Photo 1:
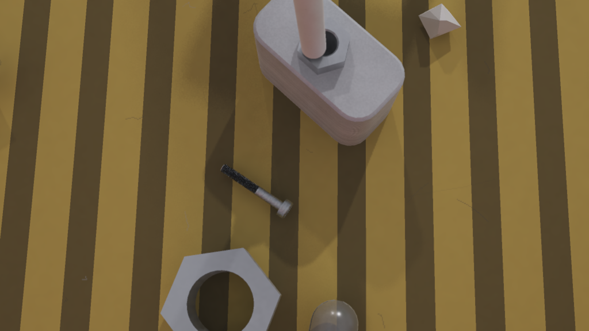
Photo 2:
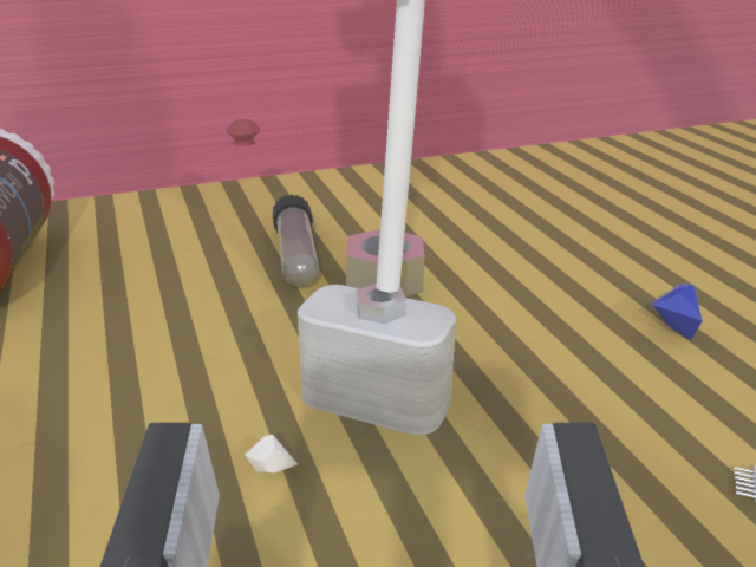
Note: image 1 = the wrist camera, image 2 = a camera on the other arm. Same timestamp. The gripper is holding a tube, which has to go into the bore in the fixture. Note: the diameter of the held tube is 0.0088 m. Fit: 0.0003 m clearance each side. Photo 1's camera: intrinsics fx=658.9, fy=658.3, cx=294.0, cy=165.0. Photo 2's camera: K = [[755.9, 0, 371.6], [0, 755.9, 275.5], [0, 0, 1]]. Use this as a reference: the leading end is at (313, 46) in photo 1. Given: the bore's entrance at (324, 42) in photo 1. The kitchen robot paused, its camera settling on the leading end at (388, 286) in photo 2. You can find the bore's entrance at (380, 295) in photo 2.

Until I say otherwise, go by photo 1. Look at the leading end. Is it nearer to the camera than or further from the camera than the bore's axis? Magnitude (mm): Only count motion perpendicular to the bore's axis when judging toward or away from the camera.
Nearer, 2.5 mm
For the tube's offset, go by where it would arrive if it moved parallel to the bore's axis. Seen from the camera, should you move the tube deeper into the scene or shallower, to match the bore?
Deeper
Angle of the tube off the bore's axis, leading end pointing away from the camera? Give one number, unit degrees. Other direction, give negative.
0
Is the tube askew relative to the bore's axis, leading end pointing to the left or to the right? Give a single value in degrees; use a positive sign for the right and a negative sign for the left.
+4
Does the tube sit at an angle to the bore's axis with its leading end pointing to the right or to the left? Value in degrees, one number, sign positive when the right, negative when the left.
+4
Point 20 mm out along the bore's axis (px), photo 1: (326, 19)
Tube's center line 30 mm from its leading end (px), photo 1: (309, 10)
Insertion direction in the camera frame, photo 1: [0.01, 0.19, 0.98]
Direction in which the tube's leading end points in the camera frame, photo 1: [0.07, 0.19, 0.98]
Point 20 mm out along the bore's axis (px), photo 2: (381, 246)
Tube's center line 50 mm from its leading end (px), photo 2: (398, 158)
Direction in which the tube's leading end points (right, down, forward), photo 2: [-0.06, 0.89, 0.45]
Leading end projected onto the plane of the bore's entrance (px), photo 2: (387, 290)
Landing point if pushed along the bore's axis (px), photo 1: (313, 48)
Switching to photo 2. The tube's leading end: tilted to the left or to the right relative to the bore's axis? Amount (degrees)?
Left, 3 degrees
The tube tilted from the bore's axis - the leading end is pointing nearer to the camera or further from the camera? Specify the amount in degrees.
Nearer, 1 degree
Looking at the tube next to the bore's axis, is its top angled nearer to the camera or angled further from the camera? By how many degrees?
Further, 1 degree
